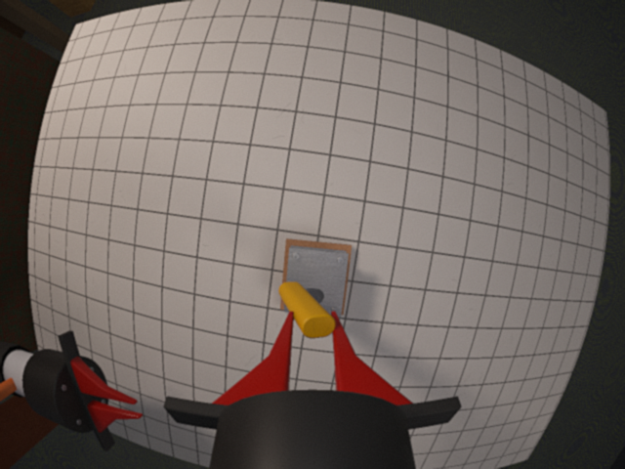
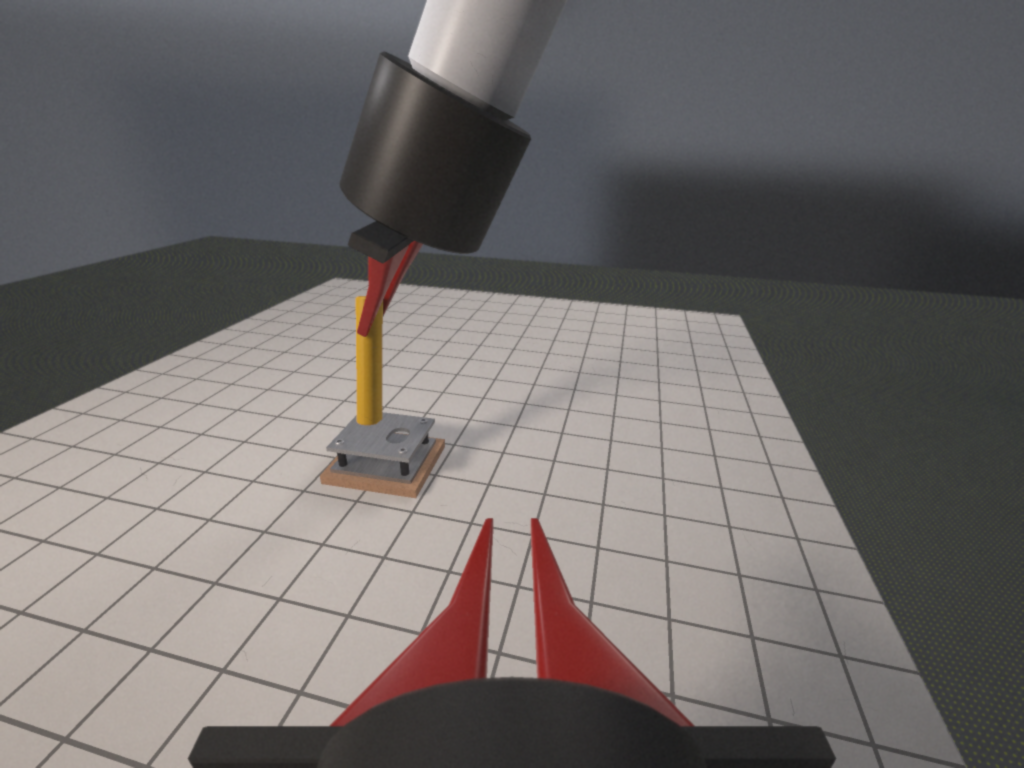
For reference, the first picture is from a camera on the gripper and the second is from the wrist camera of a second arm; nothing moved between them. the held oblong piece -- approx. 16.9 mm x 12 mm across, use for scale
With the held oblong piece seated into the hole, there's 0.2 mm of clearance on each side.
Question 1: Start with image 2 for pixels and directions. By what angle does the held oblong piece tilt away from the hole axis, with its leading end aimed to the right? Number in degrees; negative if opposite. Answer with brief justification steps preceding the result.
Leading end at (369, 421)
30 mm back along its center line: (369, 368)
If it were straight, that would be at (363, 372)
The difference has a component of 6.3 px to the right
At about 1.94 px/mm, that's 6.3 / 1.94 = 3.2 mm
Its back end leans asin(3.2 / 30) = 6° that way, so its leading end points to the left
Final answer: -6

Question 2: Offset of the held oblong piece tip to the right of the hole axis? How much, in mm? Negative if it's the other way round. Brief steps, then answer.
Leading end at (369, 421), hole at (398, 435)
Gap along the axis ≈ 18.5 mm
Pushed straight in, it lands at (373, 448)
Its miss has a component of 26.1 px to the left
Scale that way ≈ 1.77 px/mm
Offset = 26.1 / 1.77 = 14.7 mm
Final answer: -14.7

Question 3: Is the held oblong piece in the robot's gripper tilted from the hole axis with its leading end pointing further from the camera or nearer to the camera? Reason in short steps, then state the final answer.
If it were straight, the held oblong piece would be seen about 59° from end-on
It's seen about 74° from end-on
Its back end leans 74 - 59 = 15° further from the camera, so its leading end points nearer to the camera
Final answer: Nearer

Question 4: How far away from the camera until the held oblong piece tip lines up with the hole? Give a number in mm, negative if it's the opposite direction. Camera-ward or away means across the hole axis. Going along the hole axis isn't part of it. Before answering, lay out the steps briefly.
Image 2: leading end at (369, 421), hole at (398, 435)
Image 1: leading end at (290, 290), hole at (312, 296)
Let g be the gap along the axis, d the offset away from image 2's camera, and s the offset to the right in image 2
s ≈ -14.8 mm
In image 2 it looks 9.5 mm out along the axis: 0.84 g + 0.54 d + 0.02 s = 9.5
In image 1 it looks -15.4 mm across the axis (right is positive): 0.94 d + 0.35 s = -15.4
Solving: g = 18.7 mm, d = -10.9 mm
Final answer: +10.9
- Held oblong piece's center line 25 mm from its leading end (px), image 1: (298, 300)
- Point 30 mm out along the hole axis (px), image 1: (313, 308)
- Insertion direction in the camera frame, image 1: [0.00, -0.07, 1.00]
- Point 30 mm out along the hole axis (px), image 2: (393, 391)
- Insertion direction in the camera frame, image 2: [-0.02, 0.89, 0.46]
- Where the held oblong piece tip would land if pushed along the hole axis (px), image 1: (292, 283)

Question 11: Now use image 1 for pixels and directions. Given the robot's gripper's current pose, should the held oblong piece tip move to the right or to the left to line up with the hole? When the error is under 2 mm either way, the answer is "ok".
Right

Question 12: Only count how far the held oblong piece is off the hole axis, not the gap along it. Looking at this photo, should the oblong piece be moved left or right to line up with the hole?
It should be moved right.
